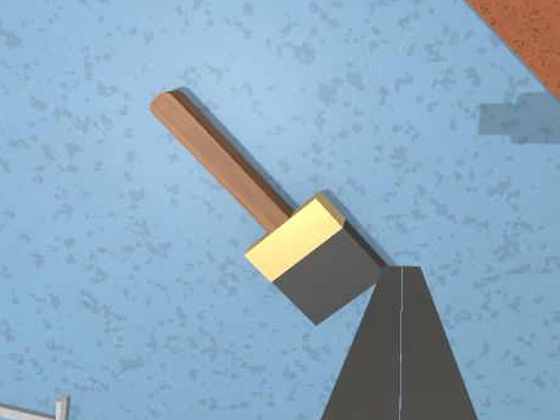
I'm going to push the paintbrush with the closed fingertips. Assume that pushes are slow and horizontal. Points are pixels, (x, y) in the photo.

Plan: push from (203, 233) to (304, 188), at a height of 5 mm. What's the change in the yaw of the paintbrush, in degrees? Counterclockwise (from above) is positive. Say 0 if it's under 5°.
-32
